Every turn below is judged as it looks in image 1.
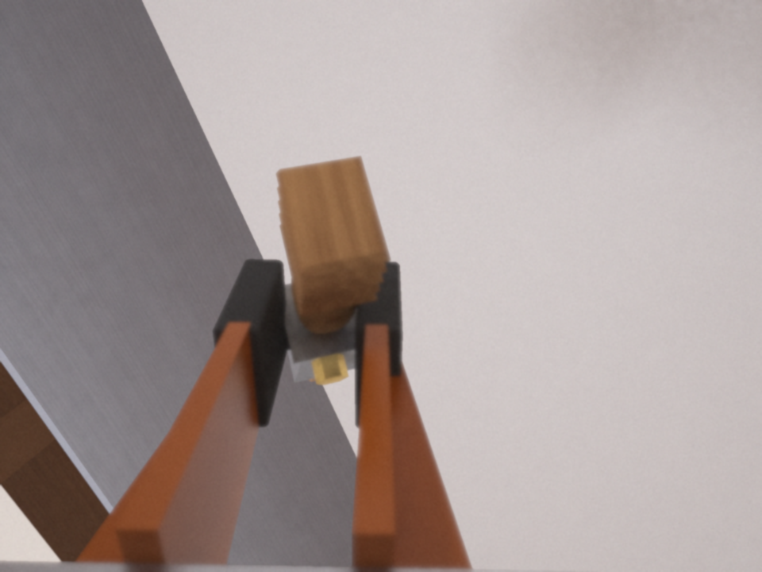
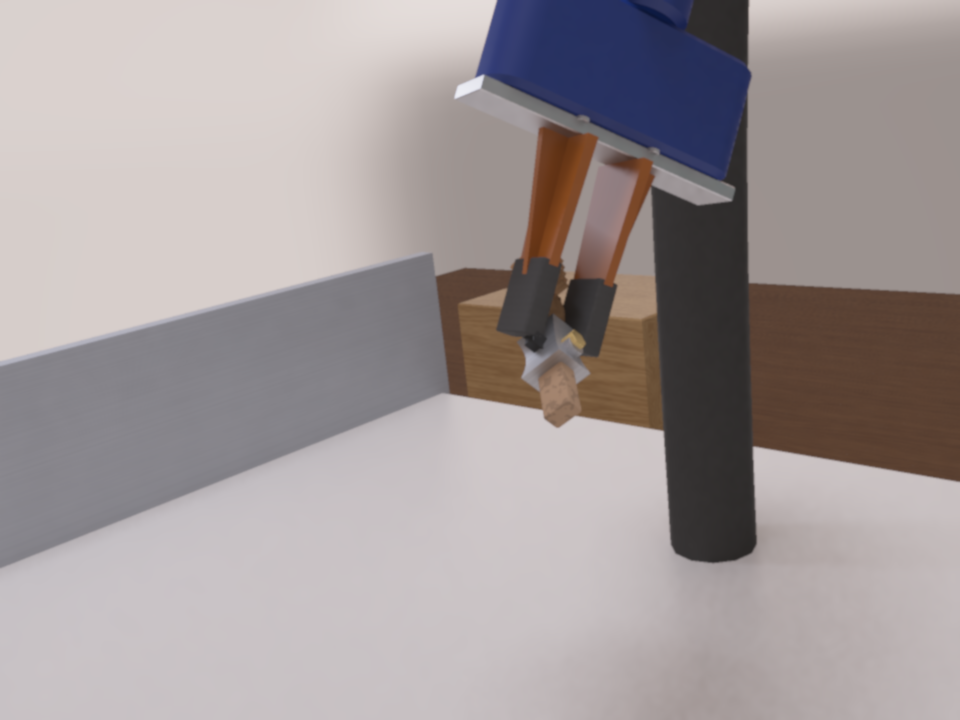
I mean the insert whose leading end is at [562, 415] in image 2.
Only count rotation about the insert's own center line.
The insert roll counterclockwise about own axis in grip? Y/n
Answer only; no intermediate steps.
Yes
